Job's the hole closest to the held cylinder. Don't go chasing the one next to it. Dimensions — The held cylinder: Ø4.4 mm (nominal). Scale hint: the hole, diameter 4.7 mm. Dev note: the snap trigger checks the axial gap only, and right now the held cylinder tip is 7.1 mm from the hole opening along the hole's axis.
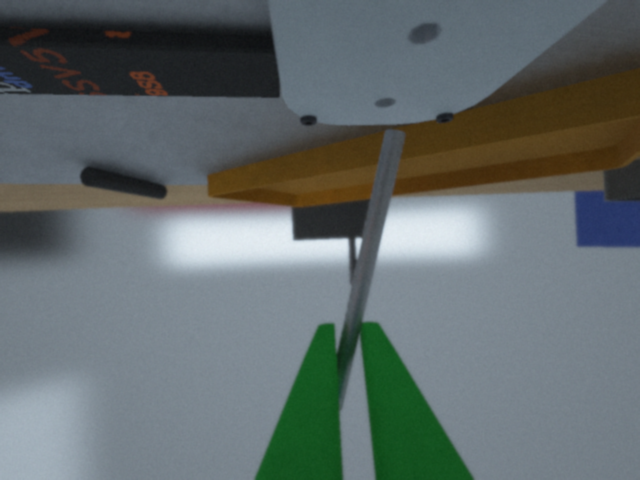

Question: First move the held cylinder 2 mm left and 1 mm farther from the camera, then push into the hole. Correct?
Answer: Not yet. Swing the held cylinder's rear end 15° right and 8° closer to the camera, pivoting on its tip. Then make that move, and guide it straight in.
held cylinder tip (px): (395, 131)
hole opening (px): (385, 102)
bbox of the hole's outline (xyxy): [374, 98, 396, 107]
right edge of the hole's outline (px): (396, 101)
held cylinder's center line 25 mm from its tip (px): (370, 243)
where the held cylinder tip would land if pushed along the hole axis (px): (394, 98)
